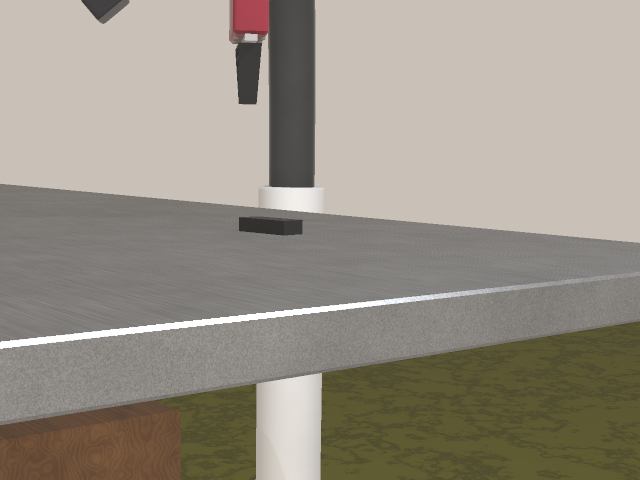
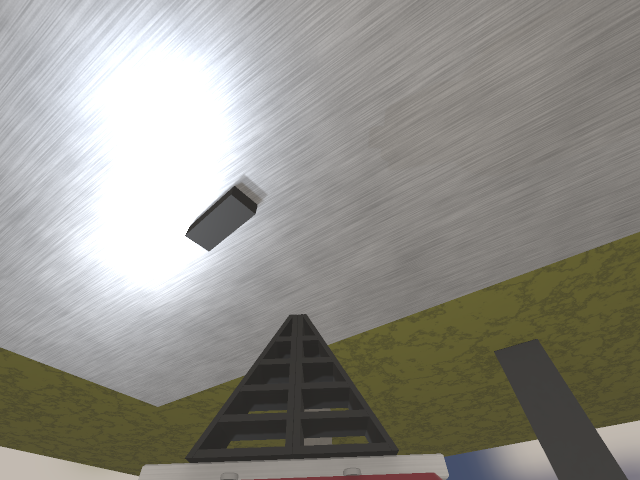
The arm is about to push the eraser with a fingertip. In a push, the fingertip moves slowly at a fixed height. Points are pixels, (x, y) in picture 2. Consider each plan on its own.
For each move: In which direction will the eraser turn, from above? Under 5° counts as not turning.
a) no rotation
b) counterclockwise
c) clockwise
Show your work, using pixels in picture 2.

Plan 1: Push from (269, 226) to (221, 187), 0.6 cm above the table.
Center of mass: (221, 220)
Looking along the push, its line passes 2.3 cm right of the center of mass.
Pushing on the right turns it counterclockwise.
Answer: b

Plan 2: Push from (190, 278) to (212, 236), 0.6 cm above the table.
Center of mass: (221, 220)
The line of the push goes through the center of mass.
That leaves almost no lever to turn it.
Answer: a

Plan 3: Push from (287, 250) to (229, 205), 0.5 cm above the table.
Center of mass: (221, 220)
Looking along the push, its line passes 1.5 cm right of the center of mass.
Pushing on the right turns it counterclockwise.
Answer: b

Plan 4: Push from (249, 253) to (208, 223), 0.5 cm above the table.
Center of mass: (221, 220)
Looking along the push, its line passes 1.0 cm left of the center of mass.
Pushing on the left turns it clockwise.
Answer: c

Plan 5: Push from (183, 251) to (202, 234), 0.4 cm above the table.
Center of mass: (221, 220)
The line of the push goes through the center of mass.
That leaves almost no lever to turn it.
Answer: a

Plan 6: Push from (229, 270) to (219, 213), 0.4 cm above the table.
Center of mass: (221, 220)
Looking along the push, its line passes 0.1 cm left of the center of mass.
The fingertip meets that side 45° from head-on, so it slides along it, and the force ends up left of the center of mass.
That turns it clockwise.
Answer: c

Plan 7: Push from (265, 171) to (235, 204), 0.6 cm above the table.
Center of mass: (221, 220)
The line of the push goes through the center of mass.
That leaves almost no lever to turn it.
Answer: a

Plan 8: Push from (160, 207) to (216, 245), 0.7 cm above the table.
Center of mass: (221, 220)
Looking along the push, its line passes 2.2 cm right of the center of mass.
Pushing on the right turns it counterclockwise.
Answer: b
